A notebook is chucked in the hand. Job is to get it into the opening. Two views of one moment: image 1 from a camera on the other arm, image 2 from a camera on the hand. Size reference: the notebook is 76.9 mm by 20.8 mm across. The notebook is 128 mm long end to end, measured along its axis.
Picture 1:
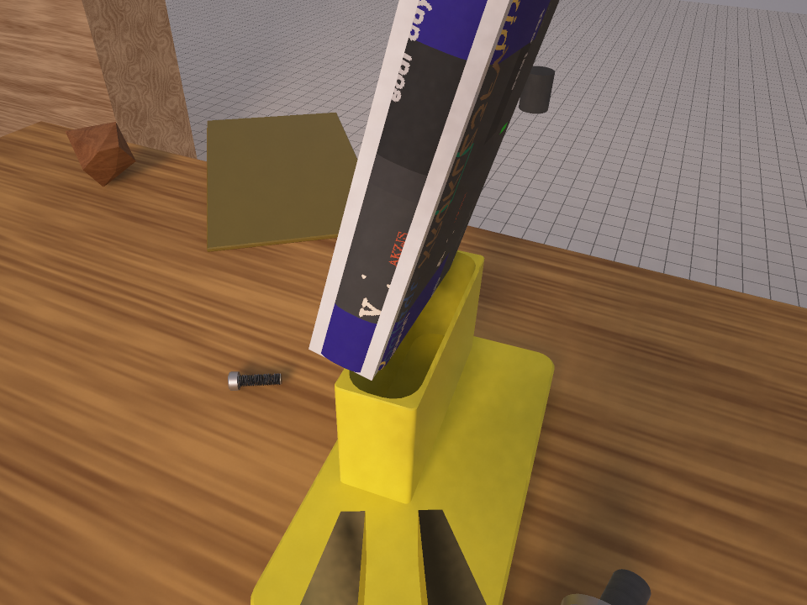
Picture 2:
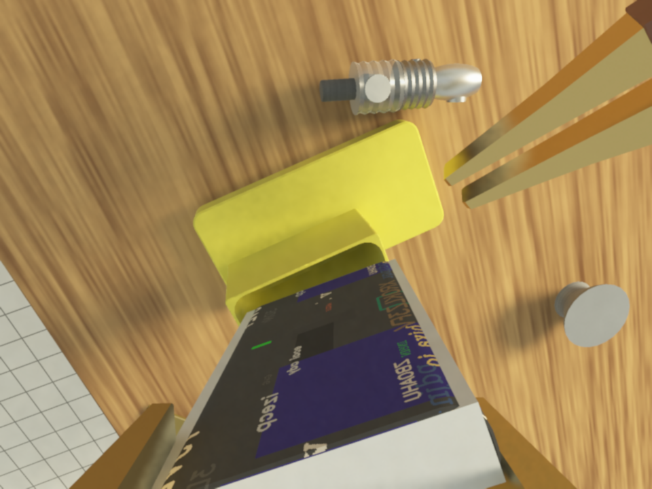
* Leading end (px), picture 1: [391, 297]
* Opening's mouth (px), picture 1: [419, 312]
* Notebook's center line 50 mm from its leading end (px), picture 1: [443, 150]
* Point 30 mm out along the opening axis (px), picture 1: [424, 231]
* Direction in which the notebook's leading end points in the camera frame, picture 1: [-0.28, 0.76, 0.58]
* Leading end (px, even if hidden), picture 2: [327, 303]
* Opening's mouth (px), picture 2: [311, 287]
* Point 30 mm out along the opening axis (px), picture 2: [320, 318]
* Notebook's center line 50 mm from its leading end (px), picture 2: [325, 345]
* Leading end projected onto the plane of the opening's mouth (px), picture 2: [325, 296]
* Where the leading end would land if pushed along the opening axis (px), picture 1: [391, 314]
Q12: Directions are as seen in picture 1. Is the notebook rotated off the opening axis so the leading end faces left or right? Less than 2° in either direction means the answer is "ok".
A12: Left
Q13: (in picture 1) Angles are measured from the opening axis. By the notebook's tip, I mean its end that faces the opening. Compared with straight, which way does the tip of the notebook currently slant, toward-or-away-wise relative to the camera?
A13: Toward the camera
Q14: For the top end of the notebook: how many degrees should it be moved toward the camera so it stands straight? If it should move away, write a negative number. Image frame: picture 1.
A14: +2.0°
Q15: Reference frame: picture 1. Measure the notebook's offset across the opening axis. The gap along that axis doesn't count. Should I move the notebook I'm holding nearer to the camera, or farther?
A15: I should move it farther.
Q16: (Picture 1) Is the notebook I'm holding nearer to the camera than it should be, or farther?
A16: It's nearer than it should be.
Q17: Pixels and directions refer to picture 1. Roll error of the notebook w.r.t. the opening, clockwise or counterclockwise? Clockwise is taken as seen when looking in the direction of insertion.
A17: Clockwise
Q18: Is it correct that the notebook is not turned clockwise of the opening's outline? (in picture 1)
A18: No
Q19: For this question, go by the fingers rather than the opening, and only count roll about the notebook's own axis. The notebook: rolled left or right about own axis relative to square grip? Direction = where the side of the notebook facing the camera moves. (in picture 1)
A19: Right
